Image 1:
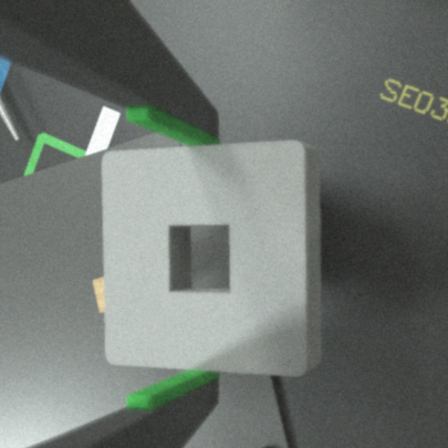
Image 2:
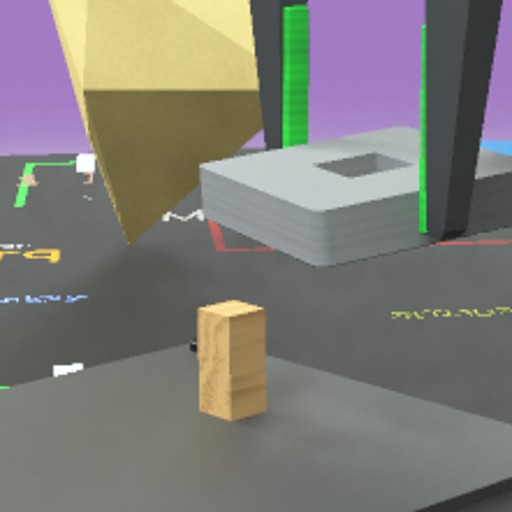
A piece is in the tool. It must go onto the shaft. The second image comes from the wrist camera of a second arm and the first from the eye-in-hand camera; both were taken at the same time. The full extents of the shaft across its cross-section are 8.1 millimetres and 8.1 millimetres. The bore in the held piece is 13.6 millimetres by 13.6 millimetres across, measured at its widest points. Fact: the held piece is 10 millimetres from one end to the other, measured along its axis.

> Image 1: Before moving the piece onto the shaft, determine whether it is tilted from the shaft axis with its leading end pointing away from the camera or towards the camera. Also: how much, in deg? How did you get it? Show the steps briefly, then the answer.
Leading end at (219, 257)
10 mm back along its center line: (198, 258)
If it were straight, that would be at (202, 257)
The difference has a component of 3.7 px away from the camera
At about 4.66 px/mm, that's 3.7 / 4.66 = 0.8 mm
Its back end leans asin(0.8 / 10) = 5° that way, so its leading end points towards the camera
So: towards, 5°

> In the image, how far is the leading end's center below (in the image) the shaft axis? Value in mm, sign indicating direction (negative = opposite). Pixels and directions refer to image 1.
-6.4

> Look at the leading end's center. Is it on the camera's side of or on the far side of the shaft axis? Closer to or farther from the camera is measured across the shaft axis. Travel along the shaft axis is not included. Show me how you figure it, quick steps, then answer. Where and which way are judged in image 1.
Image 1: leading end at (219, 257), shaft at (110, 292)
Image 2: leading end at (366, 218), shaft at (231, 308)
Let g be the gap along the axis, d the offset away from image 1's camera, and s the offset downward in image 1
s ≈ -6.4 mm
In image 1 it looks -23.3 mm out along the axis: 0.49 g + 0.87 d + 0.03 s = -23.3
In image 2 it looks 15.7 mm out along the axis: 0.97 g - 0.12 d - 0.21 s = 15.7
Solving: g = 10.8 mm, d = -32.6 mm
So: camera's side

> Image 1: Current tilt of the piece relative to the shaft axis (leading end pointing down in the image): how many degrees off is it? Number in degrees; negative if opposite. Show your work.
Leading end at (219, 257)
10 mm back along its center line: (198, 258)
If it were straight, that would be at (202, 257)
The difference has a component of 1.2 px down in the image
At about 5.0 px/mm, that's 1.2 / 5.0 = 0.2 mm
Its back end leans asin(0.2 / 10) = 1° that way, so its leading end points up in the image
So: -1

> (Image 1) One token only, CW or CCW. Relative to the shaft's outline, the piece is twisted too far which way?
CW

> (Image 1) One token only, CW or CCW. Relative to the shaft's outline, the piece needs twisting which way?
CCW
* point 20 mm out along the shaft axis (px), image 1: (64, 297)
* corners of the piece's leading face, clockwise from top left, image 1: (127, 156), (319, 145), (321, 367), (130, 356)
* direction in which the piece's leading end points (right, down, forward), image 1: [0.35, -0.04, 0.93]
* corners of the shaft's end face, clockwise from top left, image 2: (197, 308), (233, 300), (264, 308), (228, 316)
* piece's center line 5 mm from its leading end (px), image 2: (364, 191)
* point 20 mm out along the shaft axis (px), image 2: (228, 192)
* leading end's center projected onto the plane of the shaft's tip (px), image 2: (366, 276)
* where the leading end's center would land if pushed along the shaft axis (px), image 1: (236, 256)
